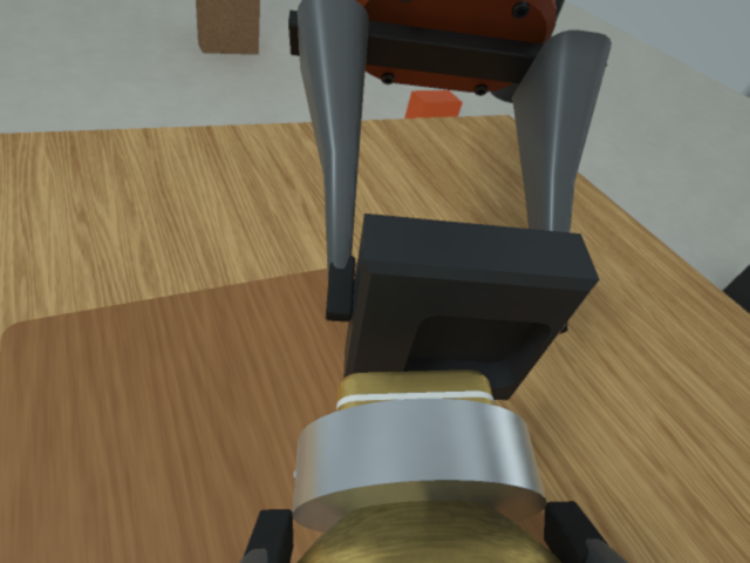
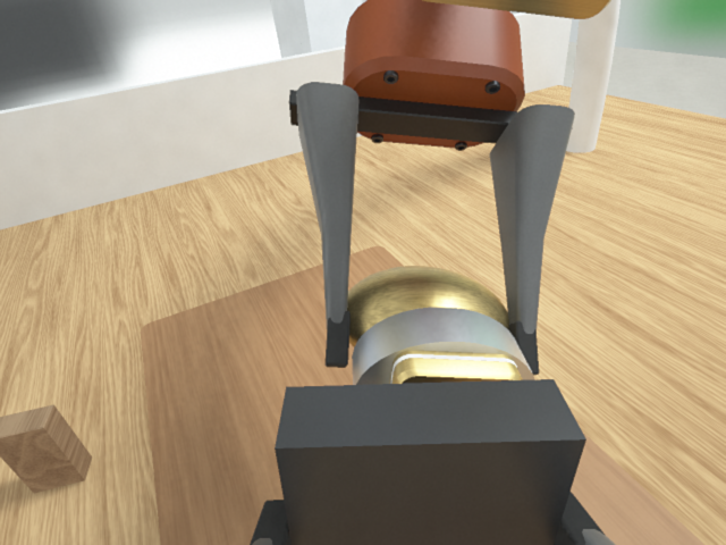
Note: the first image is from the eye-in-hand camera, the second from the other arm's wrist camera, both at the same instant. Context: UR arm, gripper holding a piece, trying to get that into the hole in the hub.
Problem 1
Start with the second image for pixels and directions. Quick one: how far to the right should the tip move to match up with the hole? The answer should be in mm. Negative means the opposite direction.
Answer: -17.0
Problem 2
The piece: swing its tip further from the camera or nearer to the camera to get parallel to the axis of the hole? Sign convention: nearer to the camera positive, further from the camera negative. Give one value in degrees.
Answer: 1
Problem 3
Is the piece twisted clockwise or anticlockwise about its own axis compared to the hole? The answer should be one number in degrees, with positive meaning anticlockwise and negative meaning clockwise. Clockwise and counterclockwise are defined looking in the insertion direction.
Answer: 7
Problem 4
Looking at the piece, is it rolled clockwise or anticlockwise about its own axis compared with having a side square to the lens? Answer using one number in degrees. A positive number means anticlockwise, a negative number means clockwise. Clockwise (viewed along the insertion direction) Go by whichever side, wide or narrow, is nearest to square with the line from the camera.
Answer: 22
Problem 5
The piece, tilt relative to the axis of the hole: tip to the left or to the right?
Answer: Right
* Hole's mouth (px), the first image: [471, 355]
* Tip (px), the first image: [409, 405]
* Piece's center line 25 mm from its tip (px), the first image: [420, 523]
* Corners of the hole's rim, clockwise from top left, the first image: [422, 314], [557, 324], [510, 388], [399, 382]
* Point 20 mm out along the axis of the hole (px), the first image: [483, 431]
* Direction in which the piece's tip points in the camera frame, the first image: [-0.04, -0.75, 0.66]
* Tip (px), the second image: [452, 421]
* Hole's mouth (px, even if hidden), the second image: [388, 478]
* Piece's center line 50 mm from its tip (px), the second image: [421, 308]
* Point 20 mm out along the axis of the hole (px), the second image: [384, 411]
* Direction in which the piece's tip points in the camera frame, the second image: [0.05, 0.51, -0.86]
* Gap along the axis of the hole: 15.0 mm
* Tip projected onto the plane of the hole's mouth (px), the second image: [464, 473]
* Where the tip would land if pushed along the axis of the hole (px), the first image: [406, 349]
